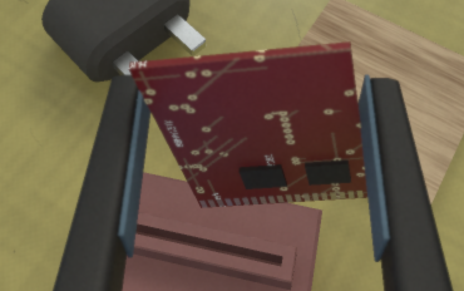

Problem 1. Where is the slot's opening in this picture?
(205, 244)
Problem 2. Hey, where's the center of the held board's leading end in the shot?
(283, 199)
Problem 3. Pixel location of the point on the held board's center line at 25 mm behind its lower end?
(266, 145)
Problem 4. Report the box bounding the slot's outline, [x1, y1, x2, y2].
[129, 222, 283, 266]
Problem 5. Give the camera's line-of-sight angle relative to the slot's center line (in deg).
19.0
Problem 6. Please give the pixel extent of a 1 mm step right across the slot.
3.9
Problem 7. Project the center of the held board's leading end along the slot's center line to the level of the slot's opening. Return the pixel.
(280, 237)
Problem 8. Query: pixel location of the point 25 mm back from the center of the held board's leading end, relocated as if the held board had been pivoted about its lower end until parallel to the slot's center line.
(288, 150)
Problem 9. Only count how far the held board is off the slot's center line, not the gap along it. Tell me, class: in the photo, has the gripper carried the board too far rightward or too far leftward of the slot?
It has carried it too far rightward.
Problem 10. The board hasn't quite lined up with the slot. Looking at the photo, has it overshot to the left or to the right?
It has overshot to the right.
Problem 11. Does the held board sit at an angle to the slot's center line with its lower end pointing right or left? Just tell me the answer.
Right
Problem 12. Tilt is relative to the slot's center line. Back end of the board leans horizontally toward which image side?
Left
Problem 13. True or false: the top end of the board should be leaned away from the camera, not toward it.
False
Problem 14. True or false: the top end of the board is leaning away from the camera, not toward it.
True
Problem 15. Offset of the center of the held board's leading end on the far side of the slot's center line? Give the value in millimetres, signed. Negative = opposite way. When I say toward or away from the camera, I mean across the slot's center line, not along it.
+1.0
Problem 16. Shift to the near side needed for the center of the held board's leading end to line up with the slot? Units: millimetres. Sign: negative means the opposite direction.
+1.0
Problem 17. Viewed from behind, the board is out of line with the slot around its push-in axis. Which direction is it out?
Counterclockwise
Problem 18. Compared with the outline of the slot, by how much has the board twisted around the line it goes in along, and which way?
Anticlockwise, 11.3°.
